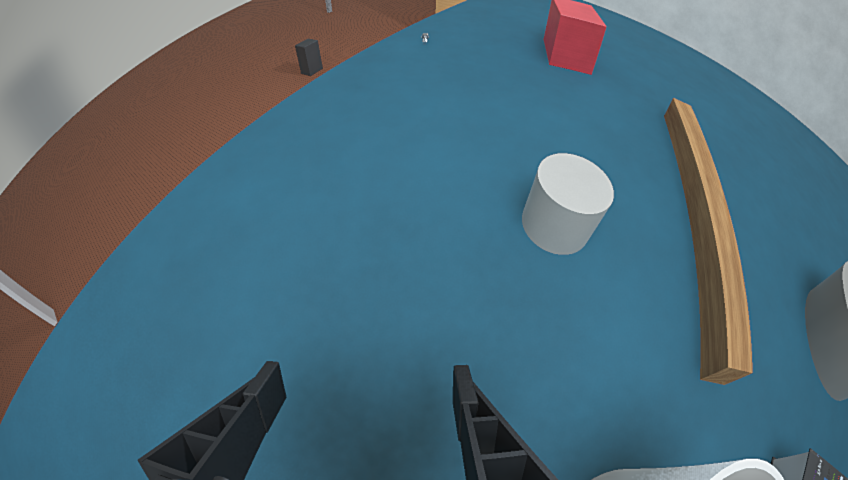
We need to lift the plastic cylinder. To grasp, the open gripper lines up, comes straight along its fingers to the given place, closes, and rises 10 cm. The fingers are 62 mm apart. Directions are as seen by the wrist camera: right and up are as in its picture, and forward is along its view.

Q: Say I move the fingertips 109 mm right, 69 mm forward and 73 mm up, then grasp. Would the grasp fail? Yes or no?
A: No

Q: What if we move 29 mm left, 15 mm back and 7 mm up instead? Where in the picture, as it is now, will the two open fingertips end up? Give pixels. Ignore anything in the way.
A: (194, 365) and (361, 380)

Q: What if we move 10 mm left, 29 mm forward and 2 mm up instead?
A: (287, 349) and (425, 352)

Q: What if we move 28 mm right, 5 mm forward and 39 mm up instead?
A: (354, 277) and (530, 274)

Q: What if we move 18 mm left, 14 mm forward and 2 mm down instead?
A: (257, 367) and (403, 374)

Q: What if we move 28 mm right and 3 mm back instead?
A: (355, 389) and (532, 383)

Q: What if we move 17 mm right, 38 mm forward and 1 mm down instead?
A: (348, 354) and (482, 352)

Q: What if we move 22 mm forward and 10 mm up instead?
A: (300, 338) and (448, 339)
